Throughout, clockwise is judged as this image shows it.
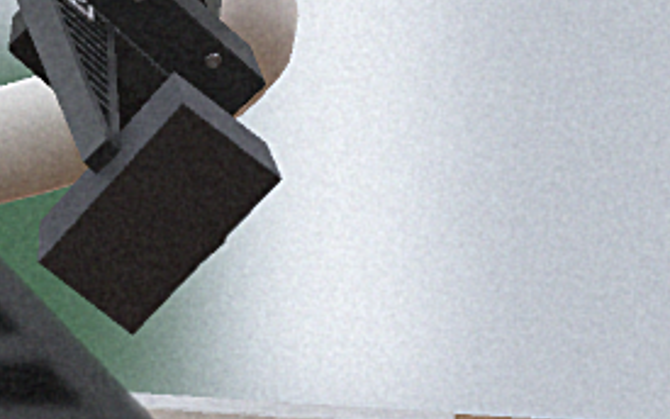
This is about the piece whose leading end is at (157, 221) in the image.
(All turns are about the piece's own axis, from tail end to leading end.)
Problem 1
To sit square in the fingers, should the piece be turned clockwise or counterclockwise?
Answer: clockwise
